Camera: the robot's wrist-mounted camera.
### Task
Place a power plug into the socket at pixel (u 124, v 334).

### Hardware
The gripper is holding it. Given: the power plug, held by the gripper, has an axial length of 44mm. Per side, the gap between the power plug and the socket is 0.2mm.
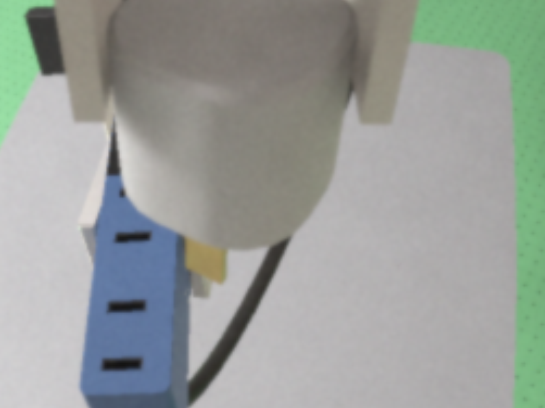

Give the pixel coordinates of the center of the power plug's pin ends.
x=227, y=246

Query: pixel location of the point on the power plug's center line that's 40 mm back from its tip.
x=232, y=43

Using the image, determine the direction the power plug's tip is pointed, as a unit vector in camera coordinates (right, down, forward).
[0.00, 0.58, 0.81]

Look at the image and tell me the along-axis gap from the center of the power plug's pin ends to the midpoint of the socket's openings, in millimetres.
23 mm

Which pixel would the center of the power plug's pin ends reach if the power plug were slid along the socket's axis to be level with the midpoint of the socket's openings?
x=237, y=326

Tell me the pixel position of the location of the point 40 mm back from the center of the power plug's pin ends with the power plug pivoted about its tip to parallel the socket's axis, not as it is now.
x=198, y=36

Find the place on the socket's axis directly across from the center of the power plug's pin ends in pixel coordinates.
x=97, y=256

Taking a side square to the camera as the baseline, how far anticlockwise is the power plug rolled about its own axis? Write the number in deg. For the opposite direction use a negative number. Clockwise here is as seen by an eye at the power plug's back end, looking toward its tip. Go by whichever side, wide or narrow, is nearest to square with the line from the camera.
-28.6

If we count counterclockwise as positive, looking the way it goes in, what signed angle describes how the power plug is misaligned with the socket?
-30.4°

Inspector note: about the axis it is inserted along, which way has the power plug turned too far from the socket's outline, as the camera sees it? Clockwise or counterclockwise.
clockwise

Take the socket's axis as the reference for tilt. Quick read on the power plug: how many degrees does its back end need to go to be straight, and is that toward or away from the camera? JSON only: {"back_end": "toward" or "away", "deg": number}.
{"back_end": "away", "deg": 3.8}

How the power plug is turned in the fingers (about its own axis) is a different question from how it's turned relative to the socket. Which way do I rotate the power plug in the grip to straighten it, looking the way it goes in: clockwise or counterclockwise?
counterclockwise

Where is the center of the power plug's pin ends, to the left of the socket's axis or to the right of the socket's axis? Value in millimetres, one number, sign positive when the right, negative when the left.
20
